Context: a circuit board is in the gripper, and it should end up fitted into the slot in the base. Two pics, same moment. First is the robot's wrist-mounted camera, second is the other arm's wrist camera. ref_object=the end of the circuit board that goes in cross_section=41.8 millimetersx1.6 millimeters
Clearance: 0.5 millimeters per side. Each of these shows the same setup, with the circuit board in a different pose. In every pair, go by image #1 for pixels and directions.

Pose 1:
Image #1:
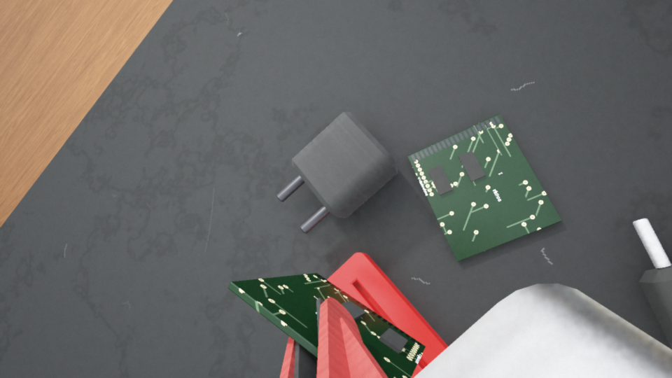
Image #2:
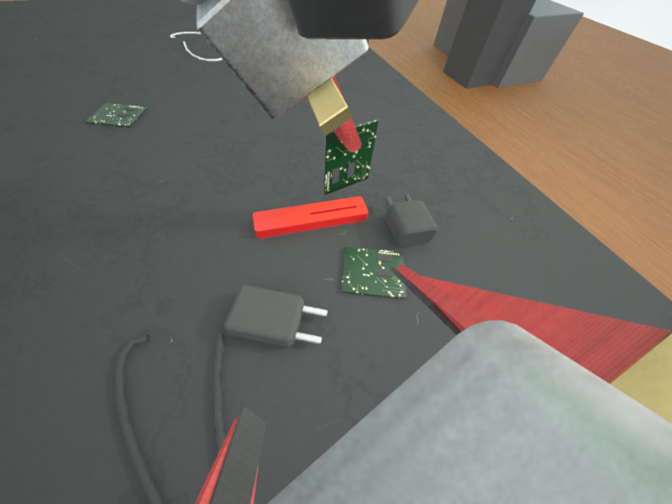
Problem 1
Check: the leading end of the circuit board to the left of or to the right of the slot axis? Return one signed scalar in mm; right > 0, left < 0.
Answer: -2.2
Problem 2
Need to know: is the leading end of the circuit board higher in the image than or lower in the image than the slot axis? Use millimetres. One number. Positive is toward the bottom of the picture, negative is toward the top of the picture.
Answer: -8.5
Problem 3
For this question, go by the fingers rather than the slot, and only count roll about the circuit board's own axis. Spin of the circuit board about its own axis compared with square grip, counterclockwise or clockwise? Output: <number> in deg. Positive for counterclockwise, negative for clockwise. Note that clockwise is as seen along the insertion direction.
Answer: 18
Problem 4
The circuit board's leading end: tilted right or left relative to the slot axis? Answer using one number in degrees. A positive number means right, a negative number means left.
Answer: 2
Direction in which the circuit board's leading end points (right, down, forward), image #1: [0.34, 0.17, 0.93]

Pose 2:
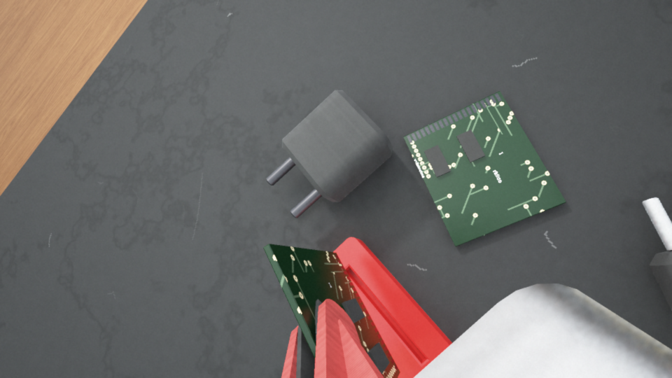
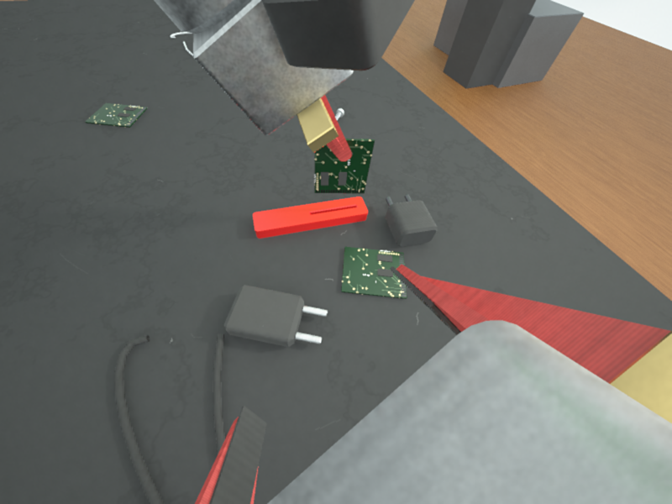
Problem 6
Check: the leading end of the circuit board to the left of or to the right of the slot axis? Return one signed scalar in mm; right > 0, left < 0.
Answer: -2.5
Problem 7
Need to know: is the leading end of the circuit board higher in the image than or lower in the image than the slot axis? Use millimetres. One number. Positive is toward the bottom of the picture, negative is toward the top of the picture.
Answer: -2.8
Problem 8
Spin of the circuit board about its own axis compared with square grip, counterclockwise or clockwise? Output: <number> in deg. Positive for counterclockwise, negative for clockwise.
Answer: -12
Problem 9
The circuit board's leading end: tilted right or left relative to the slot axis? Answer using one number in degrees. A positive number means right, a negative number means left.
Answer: 0
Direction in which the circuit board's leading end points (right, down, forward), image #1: [0.30, 0.20, 0.93]

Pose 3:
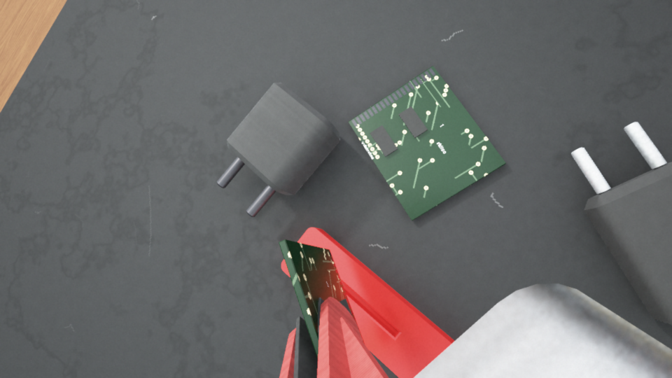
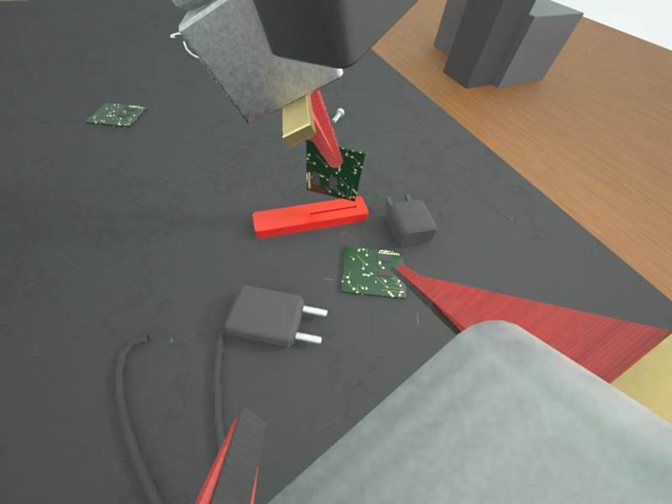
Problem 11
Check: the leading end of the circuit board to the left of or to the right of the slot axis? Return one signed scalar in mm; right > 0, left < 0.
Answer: 2.6
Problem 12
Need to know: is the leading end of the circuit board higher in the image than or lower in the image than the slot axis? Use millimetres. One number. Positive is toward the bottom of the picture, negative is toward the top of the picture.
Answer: 2.3
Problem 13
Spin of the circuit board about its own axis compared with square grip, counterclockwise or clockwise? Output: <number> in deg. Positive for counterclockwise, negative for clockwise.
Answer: -21
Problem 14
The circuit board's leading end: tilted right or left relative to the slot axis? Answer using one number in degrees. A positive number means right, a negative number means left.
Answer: -3
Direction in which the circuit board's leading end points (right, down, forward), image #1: [0.17, 0.20, 0.96]

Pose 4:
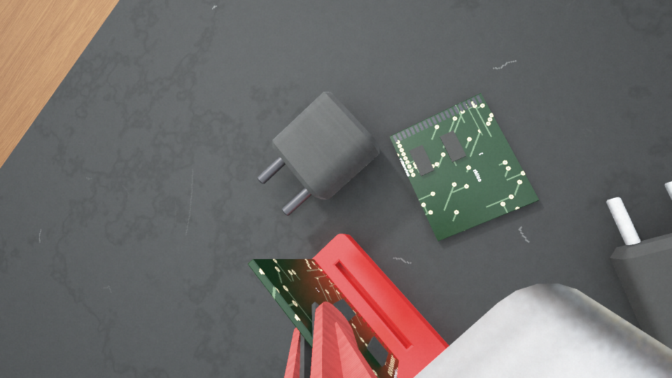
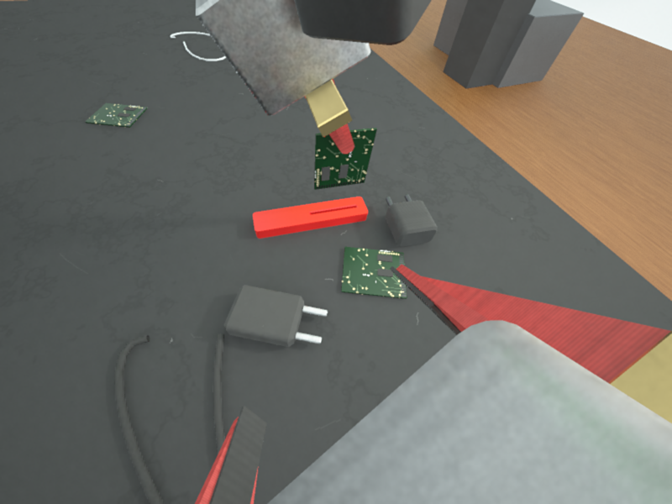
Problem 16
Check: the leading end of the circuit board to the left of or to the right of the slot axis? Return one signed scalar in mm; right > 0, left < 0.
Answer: -1.2
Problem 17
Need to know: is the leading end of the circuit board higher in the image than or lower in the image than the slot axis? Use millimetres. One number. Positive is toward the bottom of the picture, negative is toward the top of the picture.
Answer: -2.7
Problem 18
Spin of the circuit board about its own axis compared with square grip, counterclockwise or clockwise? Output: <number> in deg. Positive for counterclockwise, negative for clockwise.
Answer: 0
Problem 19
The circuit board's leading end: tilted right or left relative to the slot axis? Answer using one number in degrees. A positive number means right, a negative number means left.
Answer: -3
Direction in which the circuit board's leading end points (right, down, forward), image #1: [0.21, 0.19, 0.96]

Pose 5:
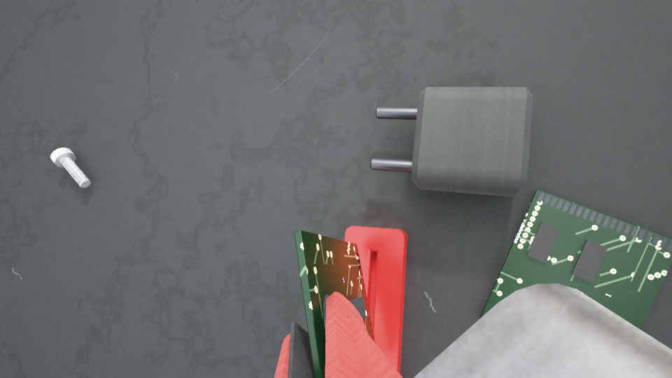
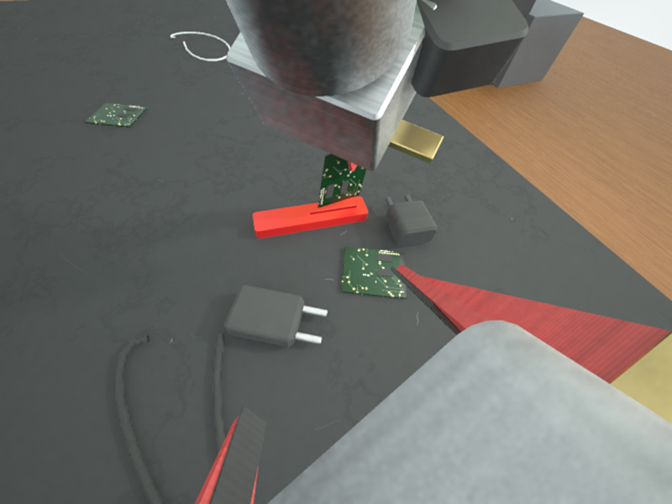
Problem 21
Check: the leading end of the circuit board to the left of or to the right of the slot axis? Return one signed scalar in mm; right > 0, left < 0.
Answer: 1.2
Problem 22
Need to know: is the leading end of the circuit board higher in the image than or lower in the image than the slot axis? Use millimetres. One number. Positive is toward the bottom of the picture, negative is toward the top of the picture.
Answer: -3.6
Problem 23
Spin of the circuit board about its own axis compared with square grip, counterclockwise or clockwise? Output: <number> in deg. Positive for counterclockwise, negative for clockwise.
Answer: -31
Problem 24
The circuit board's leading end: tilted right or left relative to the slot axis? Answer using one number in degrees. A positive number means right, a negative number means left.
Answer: 0
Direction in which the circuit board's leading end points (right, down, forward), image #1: [0.30, 0.20, 0.93]
